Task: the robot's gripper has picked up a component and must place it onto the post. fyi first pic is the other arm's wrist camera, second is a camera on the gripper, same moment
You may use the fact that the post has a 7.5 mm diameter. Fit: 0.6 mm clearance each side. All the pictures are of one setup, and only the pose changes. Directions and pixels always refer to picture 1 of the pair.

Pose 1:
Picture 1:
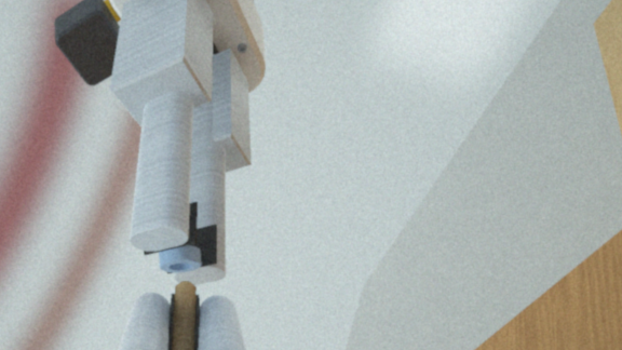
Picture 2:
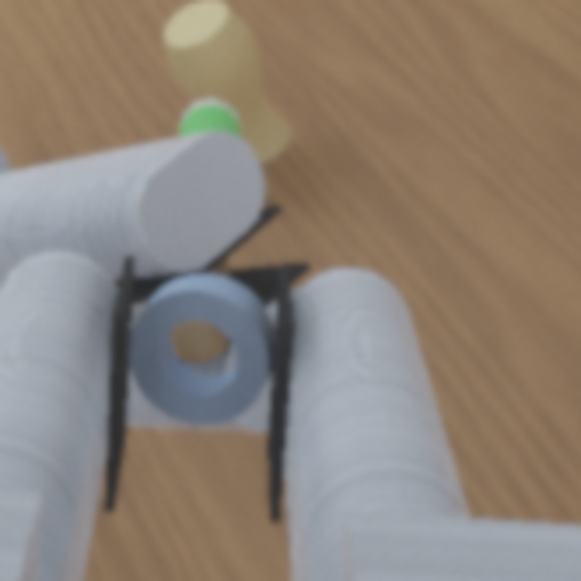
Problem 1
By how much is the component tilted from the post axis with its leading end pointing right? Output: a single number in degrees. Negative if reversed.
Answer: 5.8

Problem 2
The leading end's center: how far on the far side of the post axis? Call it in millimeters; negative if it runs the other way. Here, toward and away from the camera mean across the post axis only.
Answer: 2.9

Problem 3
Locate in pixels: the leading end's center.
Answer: (180, 266)

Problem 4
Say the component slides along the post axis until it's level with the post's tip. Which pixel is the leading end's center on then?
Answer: (179, 286)

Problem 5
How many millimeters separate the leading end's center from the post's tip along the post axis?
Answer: 7.9 mm

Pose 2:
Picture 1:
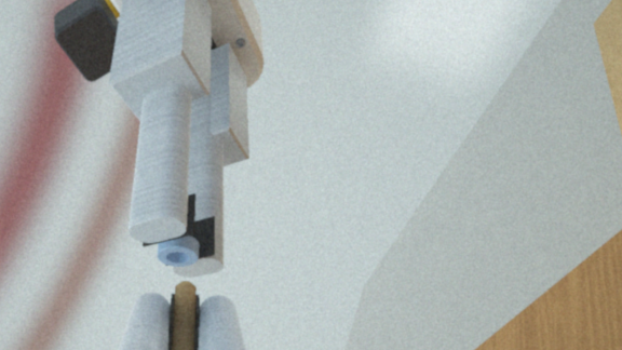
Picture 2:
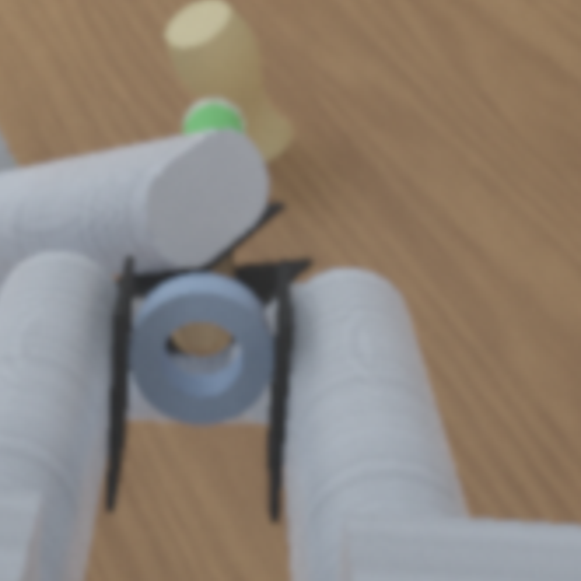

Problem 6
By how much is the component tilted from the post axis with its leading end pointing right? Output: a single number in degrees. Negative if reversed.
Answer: 0.0

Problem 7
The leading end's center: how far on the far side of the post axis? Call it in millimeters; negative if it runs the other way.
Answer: 2.1

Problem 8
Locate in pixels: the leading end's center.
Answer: (177, 257)

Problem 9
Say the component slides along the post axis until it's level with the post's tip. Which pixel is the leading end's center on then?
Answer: (176, 285)

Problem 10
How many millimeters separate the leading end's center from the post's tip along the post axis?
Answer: 11.2 mm
